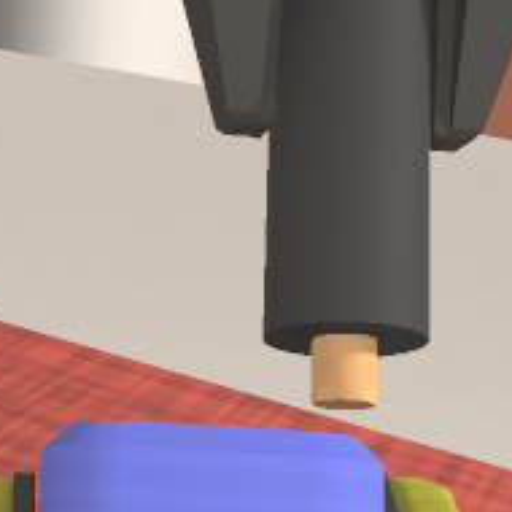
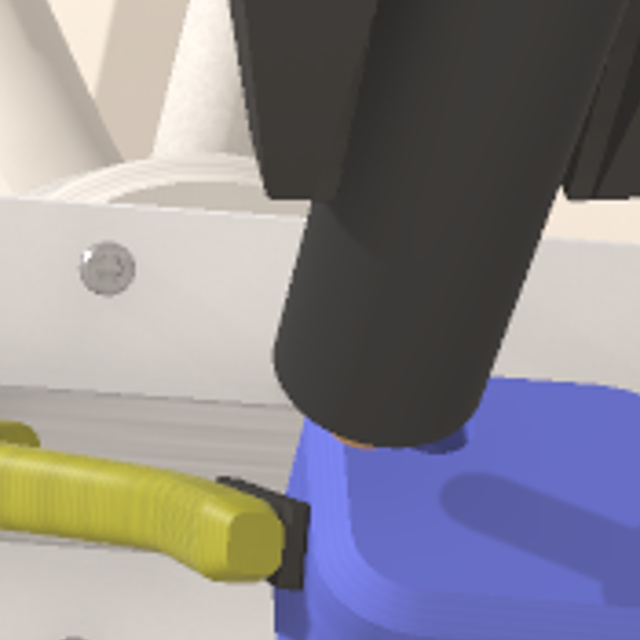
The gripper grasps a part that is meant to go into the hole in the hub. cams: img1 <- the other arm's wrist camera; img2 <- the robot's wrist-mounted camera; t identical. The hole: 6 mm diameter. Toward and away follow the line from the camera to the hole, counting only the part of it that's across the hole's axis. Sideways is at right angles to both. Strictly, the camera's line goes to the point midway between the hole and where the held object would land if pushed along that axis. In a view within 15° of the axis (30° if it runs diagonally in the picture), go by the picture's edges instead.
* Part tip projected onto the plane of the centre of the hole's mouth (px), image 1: [342, 443]
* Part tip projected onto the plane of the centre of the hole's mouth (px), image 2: [352, 451]
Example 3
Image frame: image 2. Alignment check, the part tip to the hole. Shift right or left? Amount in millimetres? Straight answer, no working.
4.1 mm right
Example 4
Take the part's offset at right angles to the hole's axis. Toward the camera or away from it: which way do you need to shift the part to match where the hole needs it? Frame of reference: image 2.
Away
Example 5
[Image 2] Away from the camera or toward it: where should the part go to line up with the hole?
Away from it
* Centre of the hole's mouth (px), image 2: [428, 420]
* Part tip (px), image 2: [361, 419]
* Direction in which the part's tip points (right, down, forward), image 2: [0.00, 0.65, 0.76]
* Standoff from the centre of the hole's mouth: 3.2 mm
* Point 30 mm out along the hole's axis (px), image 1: [294, 70]
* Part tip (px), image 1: [343, 404]
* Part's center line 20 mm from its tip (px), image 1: [347, 169]
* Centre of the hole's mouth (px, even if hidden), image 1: [281, 436]
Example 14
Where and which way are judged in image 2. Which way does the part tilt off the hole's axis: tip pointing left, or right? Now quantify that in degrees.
1.0 degrees left
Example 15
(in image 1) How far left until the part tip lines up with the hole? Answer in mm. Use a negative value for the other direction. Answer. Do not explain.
4.7
